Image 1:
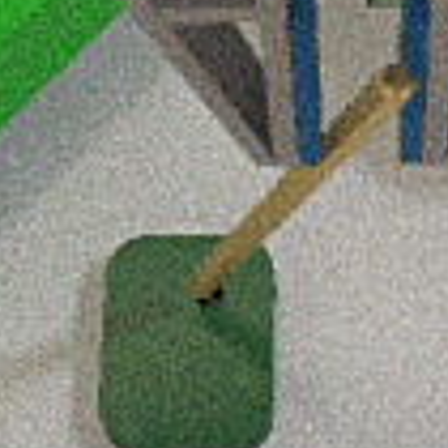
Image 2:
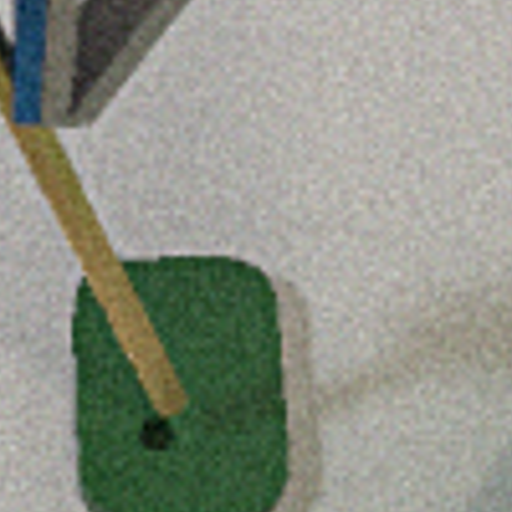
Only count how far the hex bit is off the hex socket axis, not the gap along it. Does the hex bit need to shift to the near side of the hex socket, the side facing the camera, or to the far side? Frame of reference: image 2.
near
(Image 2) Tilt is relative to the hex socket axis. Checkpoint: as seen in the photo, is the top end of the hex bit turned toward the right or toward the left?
left
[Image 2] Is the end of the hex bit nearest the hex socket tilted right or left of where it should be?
right
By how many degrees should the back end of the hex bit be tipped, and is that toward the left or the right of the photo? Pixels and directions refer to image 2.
18°, toward the right.
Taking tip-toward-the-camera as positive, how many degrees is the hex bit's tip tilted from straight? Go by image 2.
4 degrees
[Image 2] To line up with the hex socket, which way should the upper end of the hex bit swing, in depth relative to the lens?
Toward the lens
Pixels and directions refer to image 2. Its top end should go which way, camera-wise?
Toward the camera.
